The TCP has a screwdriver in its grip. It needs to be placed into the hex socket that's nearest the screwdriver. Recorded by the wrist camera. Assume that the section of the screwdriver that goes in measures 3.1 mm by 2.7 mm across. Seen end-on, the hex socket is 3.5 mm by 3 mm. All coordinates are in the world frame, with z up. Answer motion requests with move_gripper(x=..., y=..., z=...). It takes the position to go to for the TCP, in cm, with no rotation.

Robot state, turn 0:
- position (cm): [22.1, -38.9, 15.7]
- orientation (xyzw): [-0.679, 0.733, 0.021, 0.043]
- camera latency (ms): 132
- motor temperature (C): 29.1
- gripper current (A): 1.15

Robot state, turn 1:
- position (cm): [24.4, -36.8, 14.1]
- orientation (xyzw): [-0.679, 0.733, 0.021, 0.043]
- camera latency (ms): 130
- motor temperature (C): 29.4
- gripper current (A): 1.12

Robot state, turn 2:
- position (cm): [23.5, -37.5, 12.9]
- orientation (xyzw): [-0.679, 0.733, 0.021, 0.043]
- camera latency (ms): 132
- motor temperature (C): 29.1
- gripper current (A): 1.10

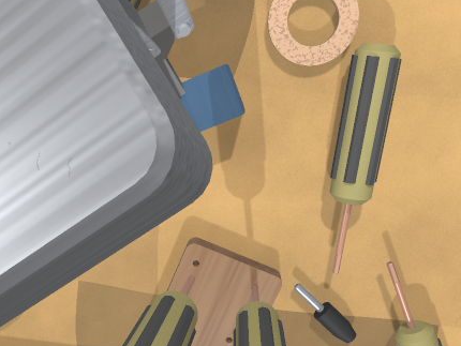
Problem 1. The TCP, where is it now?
[23.5, -37.5, 12.9]
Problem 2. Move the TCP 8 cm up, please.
move_gripper(x=23.5, y=-37.5, z=20.9)
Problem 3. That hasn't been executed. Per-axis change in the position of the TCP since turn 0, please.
[1.4, 1.4, -2.8]
